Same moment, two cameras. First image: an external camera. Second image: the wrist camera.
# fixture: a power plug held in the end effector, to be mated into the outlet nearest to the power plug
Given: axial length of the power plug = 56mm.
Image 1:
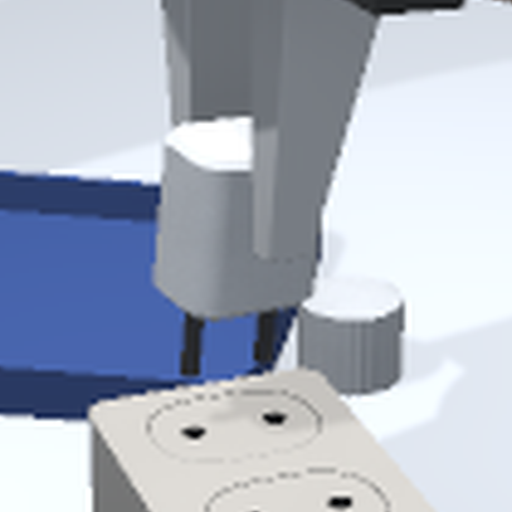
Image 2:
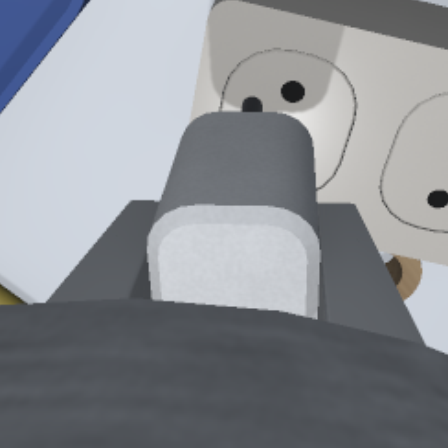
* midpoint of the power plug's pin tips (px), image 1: [226, 368]
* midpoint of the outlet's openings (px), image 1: [234, 425]
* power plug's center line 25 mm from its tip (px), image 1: [236, 267]
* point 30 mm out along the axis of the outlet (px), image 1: [233, 305]
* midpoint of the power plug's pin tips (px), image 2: [252, 146]
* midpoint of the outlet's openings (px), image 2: [283, 128]
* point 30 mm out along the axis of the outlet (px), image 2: [274, 201]
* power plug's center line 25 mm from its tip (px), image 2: [246, 203]
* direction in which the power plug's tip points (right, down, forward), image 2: [0.03, -0.48, 0.88]
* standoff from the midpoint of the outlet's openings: 11 mm
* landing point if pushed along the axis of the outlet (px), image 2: [257, 121]
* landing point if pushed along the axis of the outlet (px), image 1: [226, 413]
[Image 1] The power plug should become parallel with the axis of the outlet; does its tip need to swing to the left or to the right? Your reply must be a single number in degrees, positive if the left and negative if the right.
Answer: -5
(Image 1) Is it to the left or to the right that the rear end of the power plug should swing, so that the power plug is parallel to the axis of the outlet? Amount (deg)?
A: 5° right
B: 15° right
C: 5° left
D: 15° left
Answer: C
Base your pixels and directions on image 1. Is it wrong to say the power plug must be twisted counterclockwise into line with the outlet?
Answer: Yes
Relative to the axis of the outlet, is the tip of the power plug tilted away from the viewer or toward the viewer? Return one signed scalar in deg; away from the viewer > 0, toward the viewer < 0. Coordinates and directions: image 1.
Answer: 0
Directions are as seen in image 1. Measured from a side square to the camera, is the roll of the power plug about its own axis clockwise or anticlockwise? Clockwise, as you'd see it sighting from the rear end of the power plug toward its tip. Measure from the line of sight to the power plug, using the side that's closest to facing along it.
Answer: anticlockwise
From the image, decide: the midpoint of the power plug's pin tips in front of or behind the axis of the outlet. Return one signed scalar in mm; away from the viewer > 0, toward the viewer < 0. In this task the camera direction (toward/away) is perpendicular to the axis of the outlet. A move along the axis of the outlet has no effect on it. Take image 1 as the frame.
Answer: 6
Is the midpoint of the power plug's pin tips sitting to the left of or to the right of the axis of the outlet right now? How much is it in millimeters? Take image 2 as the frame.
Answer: left, 6 mm
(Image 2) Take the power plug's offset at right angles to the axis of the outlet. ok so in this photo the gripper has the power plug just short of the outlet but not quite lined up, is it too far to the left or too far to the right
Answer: too far to the left
